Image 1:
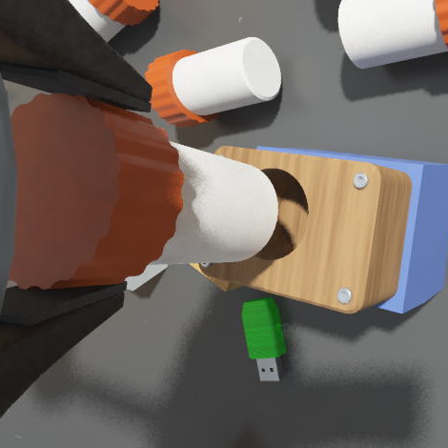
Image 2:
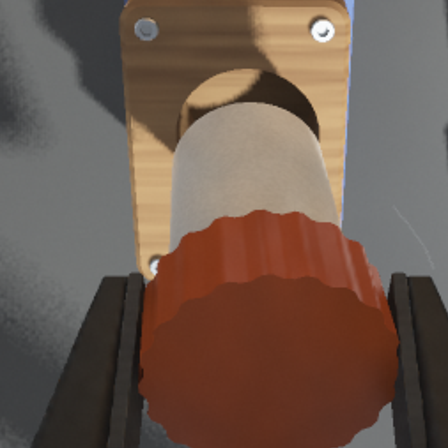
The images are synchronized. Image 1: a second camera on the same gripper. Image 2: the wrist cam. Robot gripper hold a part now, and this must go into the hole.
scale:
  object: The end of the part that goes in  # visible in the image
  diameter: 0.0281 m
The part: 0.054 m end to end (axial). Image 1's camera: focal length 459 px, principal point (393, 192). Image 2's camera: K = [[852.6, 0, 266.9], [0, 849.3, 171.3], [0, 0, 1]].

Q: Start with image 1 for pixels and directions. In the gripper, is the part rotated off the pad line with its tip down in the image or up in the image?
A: Down
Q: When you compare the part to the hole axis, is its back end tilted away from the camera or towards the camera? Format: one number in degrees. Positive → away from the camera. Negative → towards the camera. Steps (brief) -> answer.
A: If it were straight, the part would be seen about 42° from end-on
It's seen about 37° from end-on
Its back end leans 42 - 37 = 5° towards the camera, so its tip points away from the camera
So: -5
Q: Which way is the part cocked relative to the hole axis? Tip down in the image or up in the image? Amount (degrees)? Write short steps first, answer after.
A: Tip at (236, 212)
50 mm back along its center line: (66, 190)
If it were straight, that would be at (46, 208)
The difference has a component of 17.8 px up in the image
At about 5.42 px/mm, that's 17.8 / 5.42 = 3.3 mm
Its back end leans asin(3.3 / 50) = 4° that way, so its tip points down in the image
So: Down, 4 degrees
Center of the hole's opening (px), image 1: (269, 213)
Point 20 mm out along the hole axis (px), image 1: (222, 213)
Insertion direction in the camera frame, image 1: [0.40, 0.05, 0.92]
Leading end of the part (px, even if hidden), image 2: (247, 166)
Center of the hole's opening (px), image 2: (247, 136)
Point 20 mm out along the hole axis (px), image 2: (245, 181)
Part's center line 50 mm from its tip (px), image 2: (268, 355)
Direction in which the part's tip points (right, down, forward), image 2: [-0.08, -0.52, 0.85]
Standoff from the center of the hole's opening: 14.3 mm
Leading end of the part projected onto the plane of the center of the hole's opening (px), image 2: (249, 135)
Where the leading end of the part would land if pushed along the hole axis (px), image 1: (269, 212)
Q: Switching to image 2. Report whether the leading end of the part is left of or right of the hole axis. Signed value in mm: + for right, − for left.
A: 0.2
